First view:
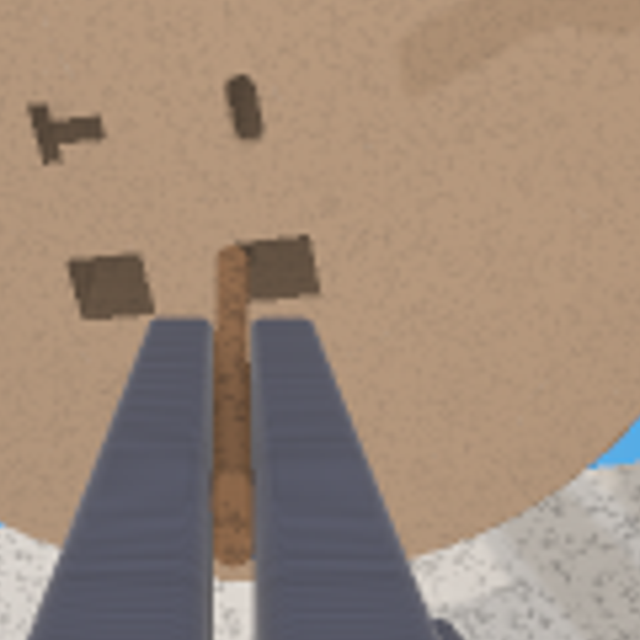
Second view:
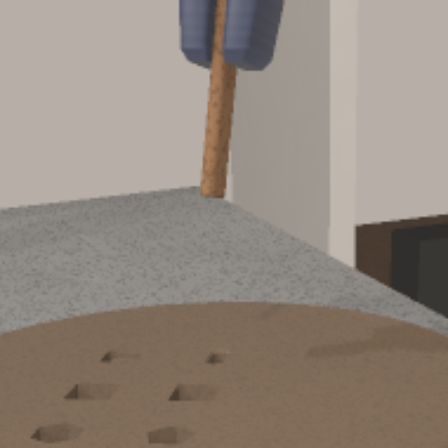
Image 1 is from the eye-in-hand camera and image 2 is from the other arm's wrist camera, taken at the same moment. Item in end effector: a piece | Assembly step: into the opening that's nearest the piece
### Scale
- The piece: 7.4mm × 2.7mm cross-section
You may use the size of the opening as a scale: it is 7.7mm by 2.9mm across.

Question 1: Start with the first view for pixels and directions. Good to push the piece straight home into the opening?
No. Swing the piece's back end 2 deg to the left and 13 deg away from the viewer, pivoting on its tip. Twist it 10 deg anticlockwise, as seen from its back end. Move the piece 0.5 mm to the left. Then guide it straight in.
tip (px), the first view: (231, 284)
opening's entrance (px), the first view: (245, 110)
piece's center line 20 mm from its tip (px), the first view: (231, 388)
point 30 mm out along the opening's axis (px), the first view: (225, 285)
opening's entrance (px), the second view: (217, 356)
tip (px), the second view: (212, 196)
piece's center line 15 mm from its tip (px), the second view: (220, 105)
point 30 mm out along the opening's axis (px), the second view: (210, 190)
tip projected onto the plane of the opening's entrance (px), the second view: (219, 357)
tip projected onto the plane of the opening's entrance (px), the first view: (249, 114)
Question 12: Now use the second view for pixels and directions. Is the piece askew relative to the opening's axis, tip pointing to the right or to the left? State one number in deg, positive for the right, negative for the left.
-8
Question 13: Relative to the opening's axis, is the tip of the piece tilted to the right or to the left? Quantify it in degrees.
8 deg left
